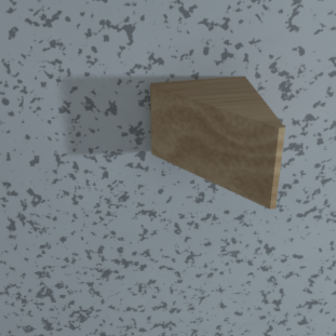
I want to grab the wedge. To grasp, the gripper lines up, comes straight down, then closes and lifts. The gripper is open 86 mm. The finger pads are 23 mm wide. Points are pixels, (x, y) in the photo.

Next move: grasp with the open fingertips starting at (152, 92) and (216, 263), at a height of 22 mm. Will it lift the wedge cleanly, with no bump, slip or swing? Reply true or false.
false
